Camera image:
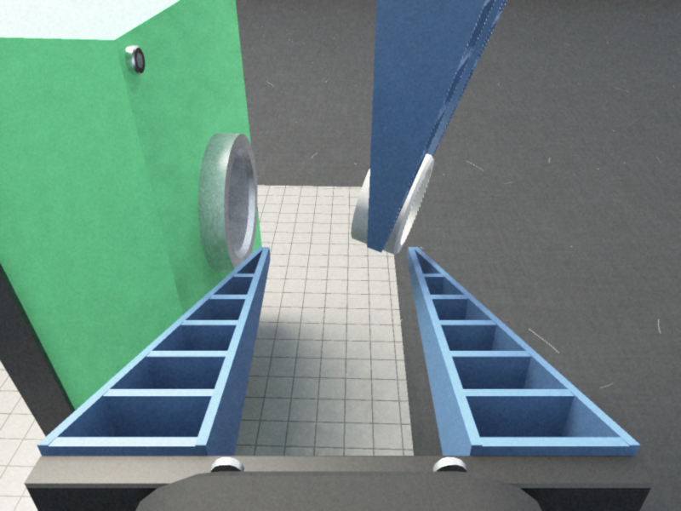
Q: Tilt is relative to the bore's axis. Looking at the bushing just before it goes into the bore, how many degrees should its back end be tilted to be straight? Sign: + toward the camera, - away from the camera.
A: -11°
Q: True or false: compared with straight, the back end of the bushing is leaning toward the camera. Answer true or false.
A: true
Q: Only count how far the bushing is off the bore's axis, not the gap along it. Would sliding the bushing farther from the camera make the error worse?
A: No
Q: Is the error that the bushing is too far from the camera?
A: No
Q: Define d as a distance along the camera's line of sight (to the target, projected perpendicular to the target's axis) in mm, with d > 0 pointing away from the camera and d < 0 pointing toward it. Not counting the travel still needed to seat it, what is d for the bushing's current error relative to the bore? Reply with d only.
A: -22
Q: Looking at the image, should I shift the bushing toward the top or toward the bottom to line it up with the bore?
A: Shift it toward the bottom of the image.
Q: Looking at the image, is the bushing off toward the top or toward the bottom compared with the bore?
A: It's off toward the top of the image.
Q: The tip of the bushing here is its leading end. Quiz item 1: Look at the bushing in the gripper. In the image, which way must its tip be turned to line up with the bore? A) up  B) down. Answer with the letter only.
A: B
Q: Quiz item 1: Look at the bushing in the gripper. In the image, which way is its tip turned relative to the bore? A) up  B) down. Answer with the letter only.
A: A
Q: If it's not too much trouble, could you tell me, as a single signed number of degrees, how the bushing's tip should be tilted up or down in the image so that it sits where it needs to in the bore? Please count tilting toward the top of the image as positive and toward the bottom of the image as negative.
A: -18°
